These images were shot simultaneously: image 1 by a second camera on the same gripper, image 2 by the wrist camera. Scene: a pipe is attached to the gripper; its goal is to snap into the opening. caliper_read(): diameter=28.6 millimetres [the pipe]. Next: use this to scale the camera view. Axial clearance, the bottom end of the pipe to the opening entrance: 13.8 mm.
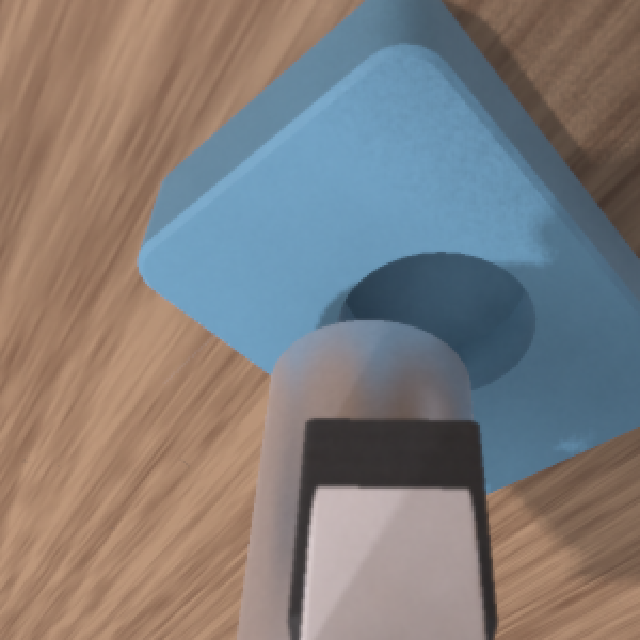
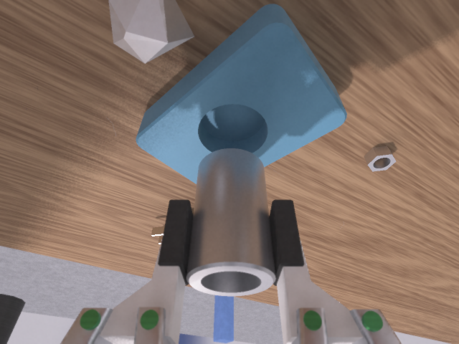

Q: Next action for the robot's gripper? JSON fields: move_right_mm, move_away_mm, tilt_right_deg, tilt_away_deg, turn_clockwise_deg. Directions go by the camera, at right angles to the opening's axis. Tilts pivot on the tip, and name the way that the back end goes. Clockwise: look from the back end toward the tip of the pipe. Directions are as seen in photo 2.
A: {"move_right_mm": 0.7, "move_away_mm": -10.0, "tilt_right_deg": 0, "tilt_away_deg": 0, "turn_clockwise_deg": 0}
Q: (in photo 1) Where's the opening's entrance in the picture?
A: (436, 330)
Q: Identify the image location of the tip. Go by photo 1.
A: (370, 393)
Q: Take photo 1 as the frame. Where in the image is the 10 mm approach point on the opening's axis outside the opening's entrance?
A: (438, 377)
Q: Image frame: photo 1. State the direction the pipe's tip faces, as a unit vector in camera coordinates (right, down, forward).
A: [0.01, -0.75, 0.66]
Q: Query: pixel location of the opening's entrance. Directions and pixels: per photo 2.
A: (232, 133)
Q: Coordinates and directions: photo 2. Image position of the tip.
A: (231, 172)
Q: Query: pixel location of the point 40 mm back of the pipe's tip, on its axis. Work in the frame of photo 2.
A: (231, 261)
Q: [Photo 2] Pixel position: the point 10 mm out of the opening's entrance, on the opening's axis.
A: (232, 149)
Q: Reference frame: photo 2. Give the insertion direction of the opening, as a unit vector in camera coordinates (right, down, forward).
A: [0.01, -0.75, 0.66]
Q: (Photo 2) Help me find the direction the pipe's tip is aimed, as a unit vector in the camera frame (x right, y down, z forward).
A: [0.01, -0.75, 0.66]
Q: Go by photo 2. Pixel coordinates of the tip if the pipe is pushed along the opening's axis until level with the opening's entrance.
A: (231, 149)
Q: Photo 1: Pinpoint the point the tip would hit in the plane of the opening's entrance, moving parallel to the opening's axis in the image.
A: (371, 326)
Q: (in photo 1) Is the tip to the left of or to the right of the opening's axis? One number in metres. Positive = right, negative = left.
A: -0.0099
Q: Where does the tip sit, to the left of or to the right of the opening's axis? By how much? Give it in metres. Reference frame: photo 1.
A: left, 0.0099 m
